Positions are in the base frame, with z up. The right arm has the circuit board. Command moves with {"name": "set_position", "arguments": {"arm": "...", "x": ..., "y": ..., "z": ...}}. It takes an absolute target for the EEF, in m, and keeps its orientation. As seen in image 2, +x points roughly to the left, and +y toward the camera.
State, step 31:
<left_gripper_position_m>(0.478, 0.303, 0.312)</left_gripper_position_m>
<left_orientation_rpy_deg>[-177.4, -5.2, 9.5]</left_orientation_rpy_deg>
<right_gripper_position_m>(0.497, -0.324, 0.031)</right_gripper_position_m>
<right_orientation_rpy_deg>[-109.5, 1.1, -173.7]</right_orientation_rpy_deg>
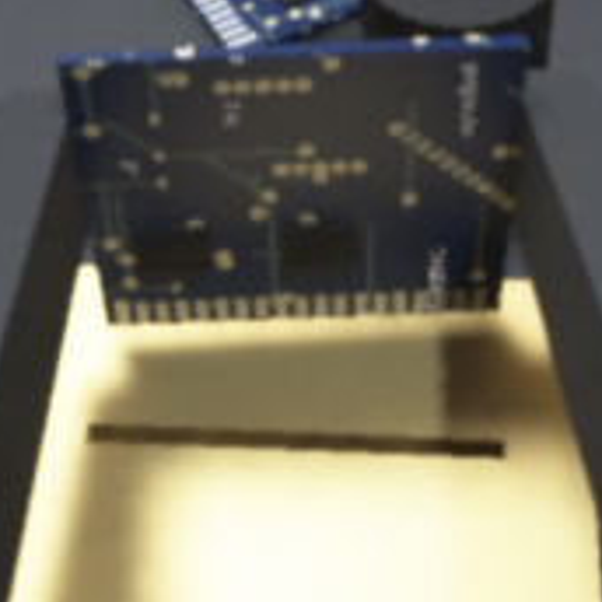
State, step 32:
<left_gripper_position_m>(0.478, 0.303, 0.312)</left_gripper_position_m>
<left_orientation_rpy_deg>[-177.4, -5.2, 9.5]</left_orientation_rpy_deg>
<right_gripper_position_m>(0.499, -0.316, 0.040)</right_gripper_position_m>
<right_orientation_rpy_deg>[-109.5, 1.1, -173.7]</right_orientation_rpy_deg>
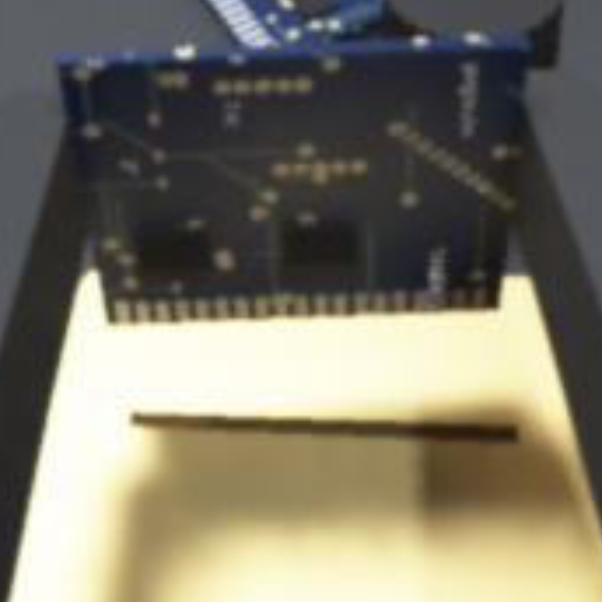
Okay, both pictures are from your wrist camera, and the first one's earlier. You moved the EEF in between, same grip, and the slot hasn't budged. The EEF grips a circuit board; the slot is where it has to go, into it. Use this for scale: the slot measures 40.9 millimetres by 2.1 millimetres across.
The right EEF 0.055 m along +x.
{"name": "set_position", "arguments": {"arm": "right", "x": 0.554, "y": -0.316, "z": 0.040}}
